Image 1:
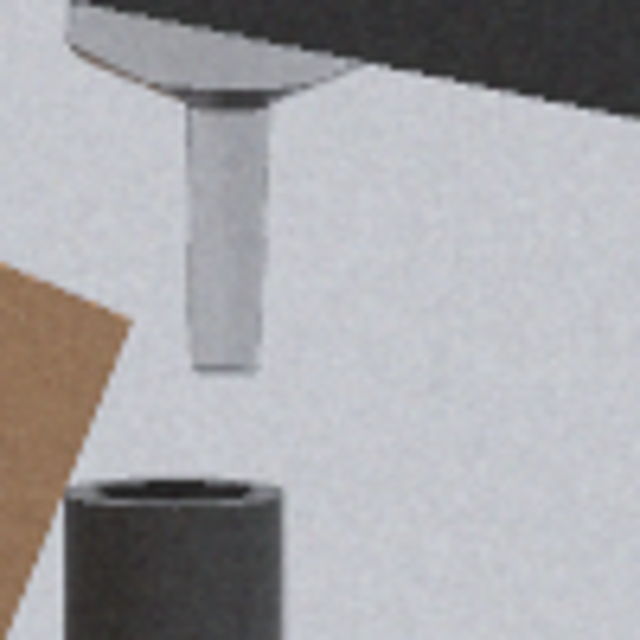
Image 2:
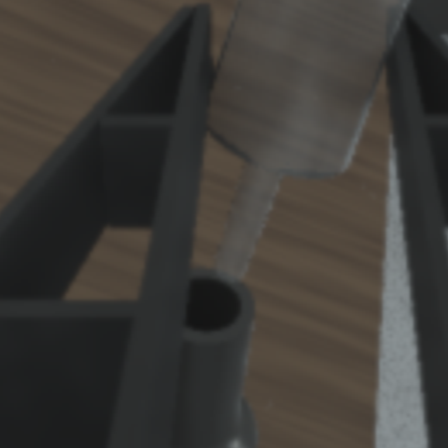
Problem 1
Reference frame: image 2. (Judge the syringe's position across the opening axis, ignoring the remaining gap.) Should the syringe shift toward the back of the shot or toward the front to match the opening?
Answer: Toward the back
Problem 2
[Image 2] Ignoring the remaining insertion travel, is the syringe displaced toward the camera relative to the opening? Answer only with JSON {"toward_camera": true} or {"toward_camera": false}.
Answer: {"toward_camera": true}
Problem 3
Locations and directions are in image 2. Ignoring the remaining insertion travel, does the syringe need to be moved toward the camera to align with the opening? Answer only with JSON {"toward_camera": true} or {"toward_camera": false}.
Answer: {"toward_camera": false}
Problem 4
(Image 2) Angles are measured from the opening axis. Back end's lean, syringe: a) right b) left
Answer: a
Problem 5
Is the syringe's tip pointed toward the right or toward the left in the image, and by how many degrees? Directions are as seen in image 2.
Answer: Toward the left, 10°
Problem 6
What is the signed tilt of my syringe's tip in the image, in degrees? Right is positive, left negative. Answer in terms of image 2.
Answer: -10°
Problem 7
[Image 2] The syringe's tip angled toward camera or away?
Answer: toward
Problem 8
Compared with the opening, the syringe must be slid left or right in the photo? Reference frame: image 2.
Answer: Left
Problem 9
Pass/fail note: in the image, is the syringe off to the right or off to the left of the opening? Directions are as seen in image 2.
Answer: Off to the right
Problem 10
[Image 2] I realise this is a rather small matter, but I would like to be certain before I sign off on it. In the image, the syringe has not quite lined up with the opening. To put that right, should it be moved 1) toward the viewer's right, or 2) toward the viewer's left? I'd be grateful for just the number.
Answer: 2
